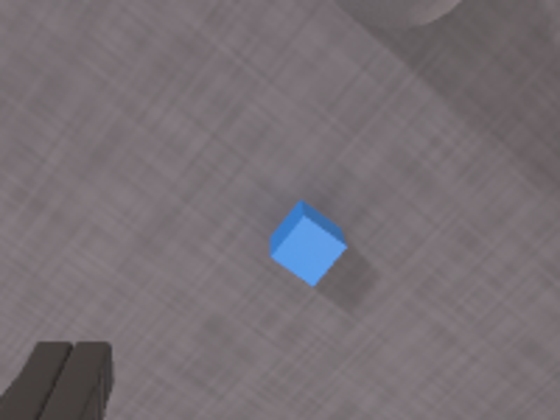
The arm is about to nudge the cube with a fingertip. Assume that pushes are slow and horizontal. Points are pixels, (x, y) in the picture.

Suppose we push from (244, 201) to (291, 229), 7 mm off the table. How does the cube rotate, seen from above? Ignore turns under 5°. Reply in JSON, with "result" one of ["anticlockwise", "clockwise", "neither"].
{"result": "neither"}
